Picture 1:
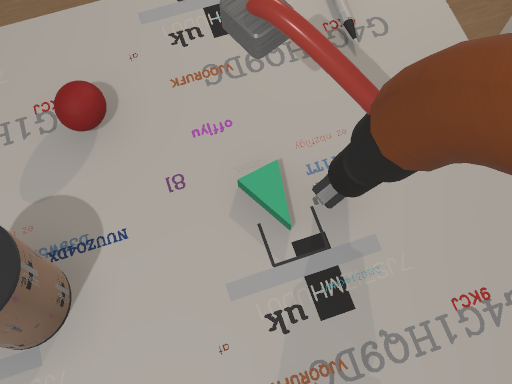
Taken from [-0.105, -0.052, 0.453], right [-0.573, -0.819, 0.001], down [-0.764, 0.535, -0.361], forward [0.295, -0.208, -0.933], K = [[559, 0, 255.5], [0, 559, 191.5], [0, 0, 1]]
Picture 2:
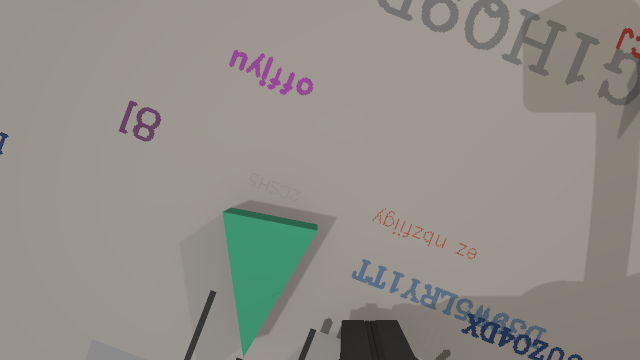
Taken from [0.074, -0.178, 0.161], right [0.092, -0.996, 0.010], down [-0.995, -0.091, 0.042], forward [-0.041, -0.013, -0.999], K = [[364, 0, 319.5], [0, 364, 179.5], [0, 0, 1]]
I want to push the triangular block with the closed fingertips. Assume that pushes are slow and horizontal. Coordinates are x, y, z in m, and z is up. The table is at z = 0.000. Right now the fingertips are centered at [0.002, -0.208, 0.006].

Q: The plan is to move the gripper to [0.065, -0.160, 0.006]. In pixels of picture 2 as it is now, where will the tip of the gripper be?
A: [270, 182]

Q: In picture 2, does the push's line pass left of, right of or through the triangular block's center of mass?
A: Right of it

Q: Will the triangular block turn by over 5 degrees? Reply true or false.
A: true

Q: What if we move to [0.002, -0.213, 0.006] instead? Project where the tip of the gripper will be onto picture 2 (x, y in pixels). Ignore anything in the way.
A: [379, 337]

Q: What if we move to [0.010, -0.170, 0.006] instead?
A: [283, 310]
